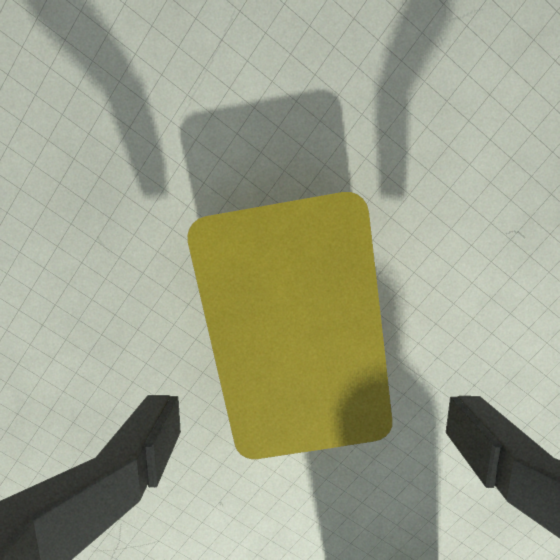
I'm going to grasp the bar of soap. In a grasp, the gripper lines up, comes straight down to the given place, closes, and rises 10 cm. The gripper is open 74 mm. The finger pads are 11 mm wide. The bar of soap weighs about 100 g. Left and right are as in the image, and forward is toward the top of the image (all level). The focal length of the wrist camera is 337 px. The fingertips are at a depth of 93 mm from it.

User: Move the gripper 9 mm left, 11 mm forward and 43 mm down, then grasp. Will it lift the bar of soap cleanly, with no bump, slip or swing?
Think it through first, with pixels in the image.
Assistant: Open fingertips: (187, 321) and (374, 322)
Their height above the table: 5 mm
Way in: clear.
The fingers overlap it by 21 mm from their tips.
Width at the pads: 59 mm
Once gripped, the pads press on it about 10° from head-on.
Weight: about 100 g
Center of mass: (294, 324), 2 mm horizontally from the middle of where it's gripped
The pads can hold that.
Answer: Yes.
